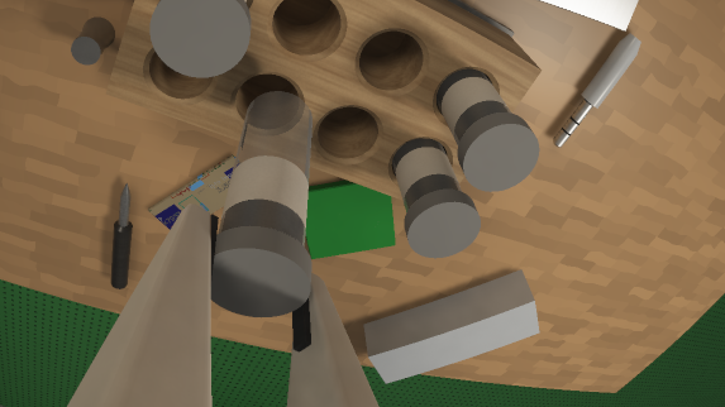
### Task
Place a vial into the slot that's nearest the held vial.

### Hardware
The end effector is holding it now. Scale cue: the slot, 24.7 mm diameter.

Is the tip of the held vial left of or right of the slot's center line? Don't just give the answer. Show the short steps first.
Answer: Tip at (279, 118), slot at (267, 104)
Gap along the axis ≈ 17.1 mm
Pushed straight in, it lands at (278, 94)
Its miss has a component of 11.5 px right
Scale that way ≈ 2.62 px/mm
Offset = 11.5 / 2.62 = 4.4 mm
Final answer: right

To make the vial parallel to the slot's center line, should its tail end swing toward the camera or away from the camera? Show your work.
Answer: Tip at (279, 118)
50 mm back along its center line: (264, 218)
If it were straight, that would be at (281, 211)
The difference has a component of 7.7 px away from the camera
At about 2.69 px/mm, that's 7.7 / 2.69 = 2.9 mm
Its tail end leans asin(2.9 / 50) = 3° that way, so its tip points toward the camera
Final answer: toward

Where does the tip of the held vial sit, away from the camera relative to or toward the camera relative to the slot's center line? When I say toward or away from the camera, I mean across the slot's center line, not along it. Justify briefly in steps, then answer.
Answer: Tip at (279, 118), slot at (267, 104)
Gap along the axis ≈ 17.1 mm
Pushed straight in, it lands at (278, 94)
Its miss has a component of 10.1 px toward the camera
Scale that way ≈ 2.29 px/mm
Offset = 10.1 / 2.29 = 4.4 mm
Final answer: toward
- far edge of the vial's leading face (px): (279, 141)
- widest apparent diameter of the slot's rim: 64 px
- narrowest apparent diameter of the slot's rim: 55 px
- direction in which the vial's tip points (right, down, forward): [0.10, -0.64, 0.76]
